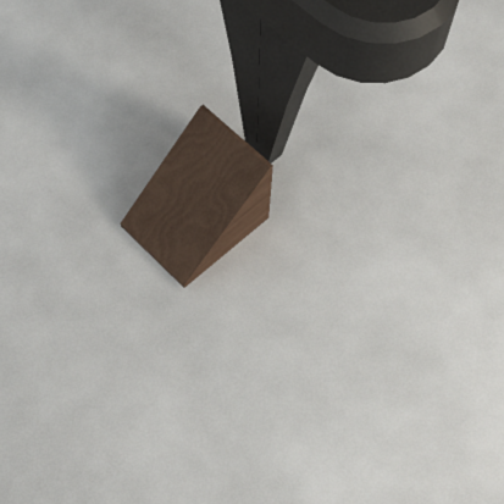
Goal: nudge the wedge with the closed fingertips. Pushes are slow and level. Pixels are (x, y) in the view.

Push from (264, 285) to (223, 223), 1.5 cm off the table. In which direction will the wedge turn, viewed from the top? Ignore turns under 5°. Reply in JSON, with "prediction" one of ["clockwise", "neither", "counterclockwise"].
{"prediction": "neither"}
